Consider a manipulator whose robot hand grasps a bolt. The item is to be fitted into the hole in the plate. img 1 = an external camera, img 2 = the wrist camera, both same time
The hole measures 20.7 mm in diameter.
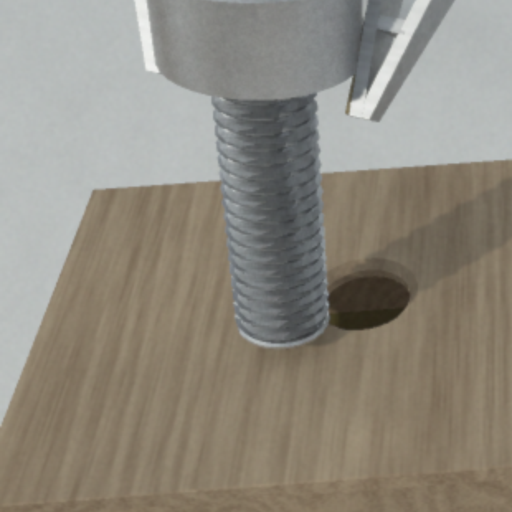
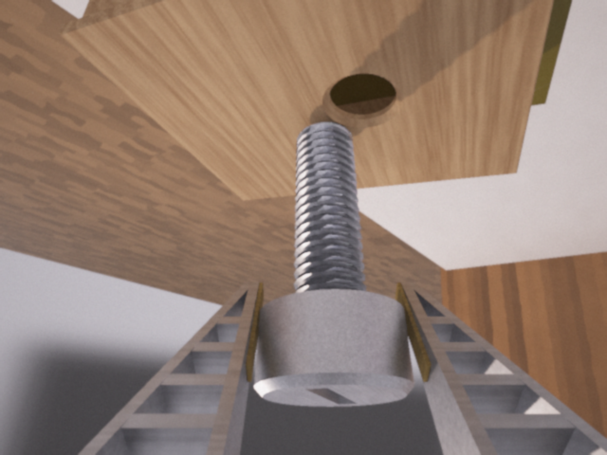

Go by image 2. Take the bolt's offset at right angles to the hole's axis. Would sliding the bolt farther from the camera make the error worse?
Yes

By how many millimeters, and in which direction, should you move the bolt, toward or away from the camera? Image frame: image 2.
16 mm toward the camera

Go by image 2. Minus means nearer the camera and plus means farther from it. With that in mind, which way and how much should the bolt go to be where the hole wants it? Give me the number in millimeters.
-16 mm

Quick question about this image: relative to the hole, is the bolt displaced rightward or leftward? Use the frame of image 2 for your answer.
It's displaced leftward.

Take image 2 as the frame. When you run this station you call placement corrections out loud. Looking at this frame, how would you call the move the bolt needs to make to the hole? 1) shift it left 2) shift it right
2

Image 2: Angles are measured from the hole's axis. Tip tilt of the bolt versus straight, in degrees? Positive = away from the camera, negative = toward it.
+8.7°

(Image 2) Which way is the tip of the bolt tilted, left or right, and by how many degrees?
Left, 5.3 degrees
